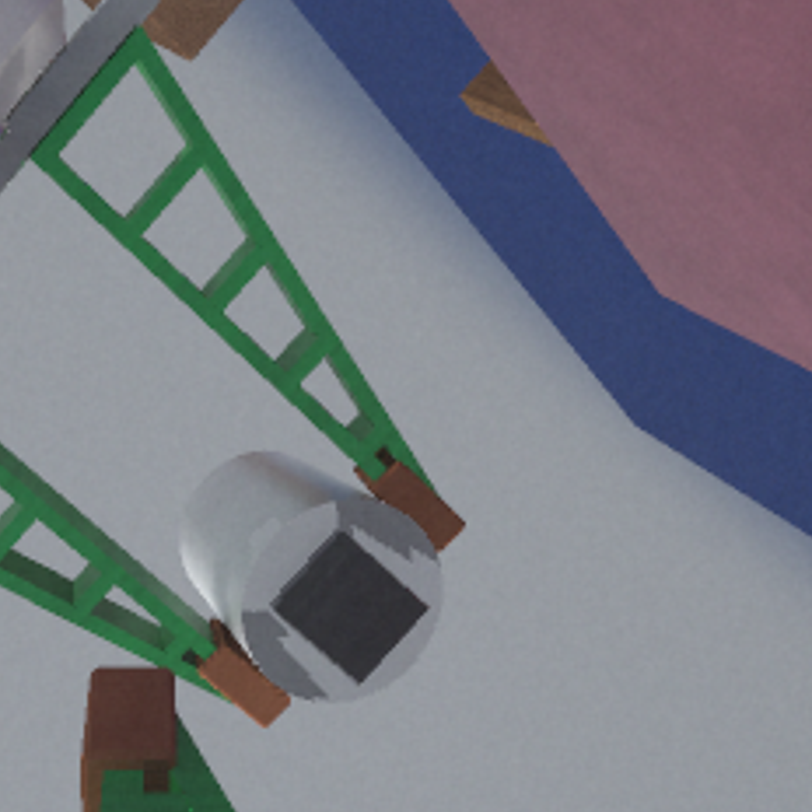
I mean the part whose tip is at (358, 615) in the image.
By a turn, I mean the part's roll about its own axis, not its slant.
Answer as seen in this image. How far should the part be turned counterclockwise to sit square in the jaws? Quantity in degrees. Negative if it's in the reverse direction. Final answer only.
0
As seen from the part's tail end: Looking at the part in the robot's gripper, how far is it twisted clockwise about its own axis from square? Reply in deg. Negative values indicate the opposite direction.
0
